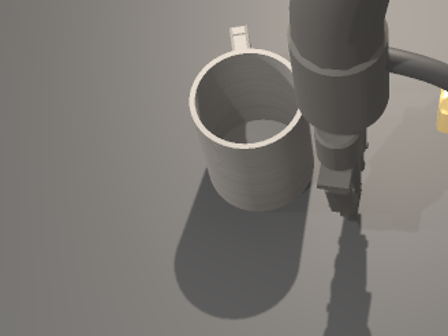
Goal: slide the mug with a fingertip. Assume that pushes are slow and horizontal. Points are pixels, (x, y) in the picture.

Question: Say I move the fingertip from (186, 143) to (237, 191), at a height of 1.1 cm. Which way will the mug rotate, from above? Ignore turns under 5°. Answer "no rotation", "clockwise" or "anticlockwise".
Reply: anticlockwise
